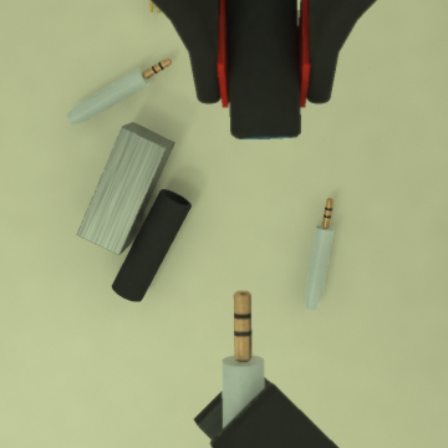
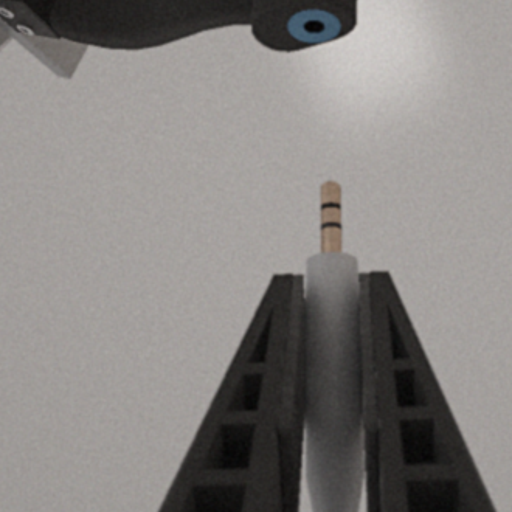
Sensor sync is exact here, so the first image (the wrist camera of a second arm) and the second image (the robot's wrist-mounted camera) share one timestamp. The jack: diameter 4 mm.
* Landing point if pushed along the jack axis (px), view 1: (236, 139)
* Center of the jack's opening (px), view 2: (314, 26)
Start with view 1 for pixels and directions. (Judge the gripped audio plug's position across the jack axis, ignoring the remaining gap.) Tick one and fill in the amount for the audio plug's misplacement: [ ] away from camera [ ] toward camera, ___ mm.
Away from camera, 1.2 mm
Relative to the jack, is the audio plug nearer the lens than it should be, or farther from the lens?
Farther
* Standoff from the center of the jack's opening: 29.6 mm
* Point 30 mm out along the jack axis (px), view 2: (311, 171)
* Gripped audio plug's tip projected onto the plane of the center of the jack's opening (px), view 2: (331, 44)
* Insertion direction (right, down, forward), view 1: [-0.04, -0.99, -0.13]
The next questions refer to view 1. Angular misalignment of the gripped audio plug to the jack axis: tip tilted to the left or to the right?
Right
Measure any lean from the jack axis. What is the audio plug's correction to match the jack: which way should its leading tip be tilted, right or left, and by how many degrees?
Left, 2 degrees
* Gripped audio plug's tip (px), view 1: (242, 291)
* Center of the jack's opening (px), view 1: (267, 137)
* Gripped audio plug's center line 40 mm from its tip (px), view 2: (334, 429)
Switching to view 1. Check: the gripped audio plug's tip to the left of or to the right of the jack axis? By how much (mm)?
Left, 5.9 mm
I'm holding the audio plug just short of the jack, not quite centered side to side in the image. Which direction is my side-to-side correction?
Rightward.
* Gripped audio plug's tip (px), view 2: (330, 184)
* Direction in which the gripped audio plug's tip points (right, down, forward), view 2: [-0.02, -0.86, 0.51]
